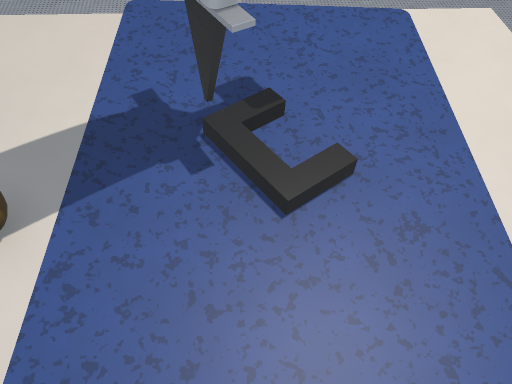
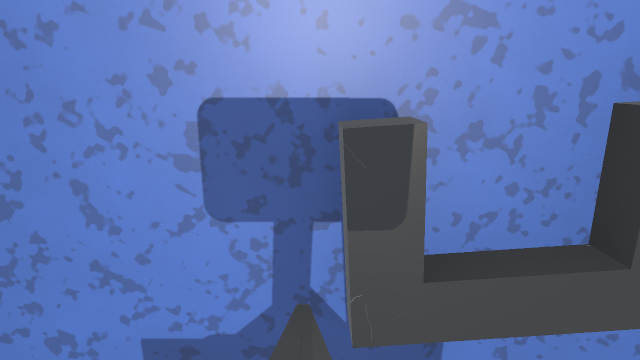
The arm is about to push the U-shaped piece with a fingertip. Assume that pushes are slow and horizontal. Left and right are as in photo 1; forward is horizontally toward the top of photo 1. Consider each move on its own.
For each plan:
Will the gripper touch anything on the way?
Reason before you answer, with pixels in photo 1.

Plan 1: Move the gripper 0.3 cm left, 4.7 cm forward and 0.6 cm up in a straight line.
Path of the gripper's tip: (208, 100) to (209, 67)
Height above the table: 2.1 cm to 2.7 cm
Nothing is in the way.
Answer: No

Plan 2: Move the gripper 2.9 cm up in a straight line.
Path of the gripper's tip: (208, 100) to (207, 76)
Height above the table: 2.1 cm to 5.0 cm
Nothing is in the way.
Answer: No
